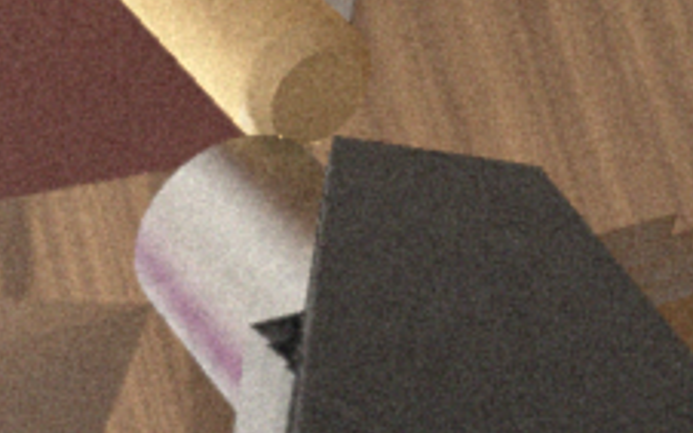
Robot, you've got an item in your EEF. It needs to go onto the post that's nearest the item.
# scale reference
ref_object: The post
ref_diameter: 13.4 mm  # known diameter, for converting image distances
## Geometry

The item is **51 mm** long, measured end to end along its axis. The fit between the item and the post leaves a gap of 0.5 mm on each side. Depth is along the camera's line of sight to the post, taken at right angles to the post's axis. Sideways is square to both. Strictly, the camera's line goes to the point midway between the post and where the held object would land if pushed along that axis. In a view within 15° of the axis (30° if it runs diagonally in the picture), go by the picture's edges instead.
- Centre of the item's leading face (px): (233, 227)
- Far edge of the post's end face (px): (342, 126)
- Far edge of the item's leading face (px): (285, 278)
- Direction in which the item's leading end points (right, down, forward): [-0.56, -0.48, 0.68]
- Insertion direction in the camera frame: [-0.55, -0.52, 0.65]
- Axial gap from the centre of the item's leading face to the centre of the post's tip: 0.5 mm
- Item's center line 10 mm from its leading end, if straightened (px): (289, 294)
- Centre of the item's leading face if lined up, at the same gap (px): (321, 101)
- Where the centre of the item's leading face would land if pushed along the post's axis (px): (230, 224)

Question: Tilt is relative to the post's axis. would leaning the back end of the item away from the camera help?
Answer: yes

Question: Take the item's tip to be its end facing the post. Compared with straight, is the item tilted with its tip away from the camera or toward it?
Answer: It's tilted with its tip away from the camera.

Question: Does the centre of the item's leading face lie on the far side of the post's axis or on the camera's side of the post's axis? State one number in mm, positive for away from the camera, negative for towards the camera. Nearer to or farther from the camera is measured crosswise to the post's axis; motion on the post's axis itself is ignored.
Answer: 4.1
